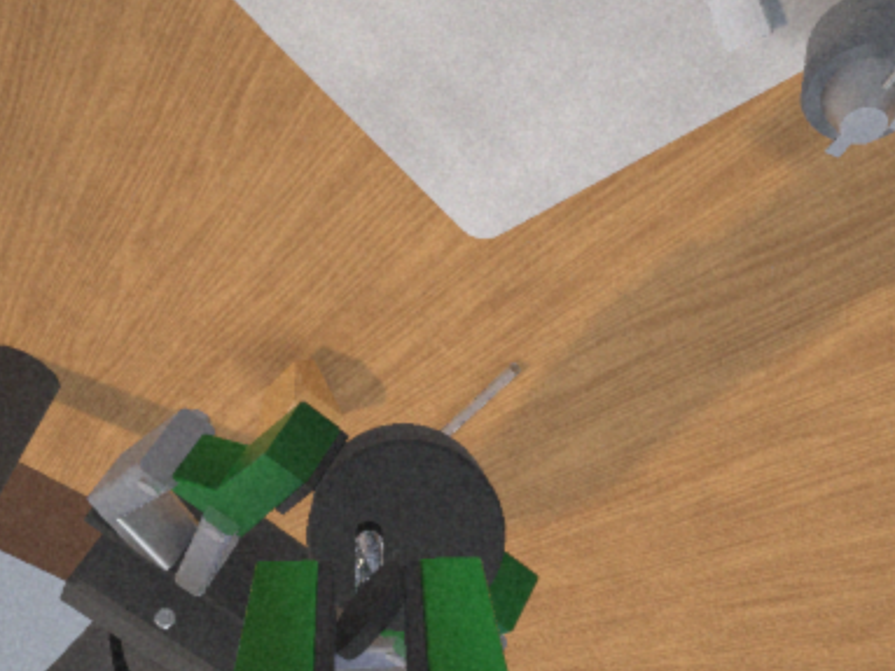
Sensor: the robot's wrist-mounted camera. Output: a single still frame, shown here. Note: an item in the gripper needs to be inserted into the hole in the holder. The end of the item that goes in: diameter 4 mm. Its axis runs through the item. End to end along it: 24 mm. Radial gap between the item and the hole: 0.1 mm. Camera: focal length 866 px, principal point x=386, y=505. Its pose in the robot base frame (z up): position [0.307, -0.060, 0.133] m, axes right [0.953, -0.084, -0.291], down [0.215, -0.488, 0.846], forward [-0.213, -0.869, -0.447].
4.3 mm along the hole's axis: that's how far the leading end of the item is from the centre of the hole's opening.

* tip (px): x=369, y=542
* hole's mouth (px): x=368, y=534
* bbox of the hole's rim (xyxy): [354, 520, 382, 547]
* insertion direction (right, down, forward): [-0.02, -0.25, 0.97]
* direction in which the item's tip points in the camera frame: [-0.03, -0.43, 0.90]
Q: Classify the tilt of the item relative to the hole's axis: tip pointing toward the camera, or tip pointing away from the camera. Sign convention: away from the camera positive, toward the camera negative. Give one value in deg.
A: -11
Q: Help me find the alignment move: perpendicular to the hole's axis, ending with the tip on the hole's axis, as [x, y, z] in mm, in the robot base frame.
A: [-0.1, 0.0, 0.0]
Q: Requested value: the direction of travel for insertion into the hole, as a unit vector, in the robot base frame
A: [-0.28, -0.72, -0.63]
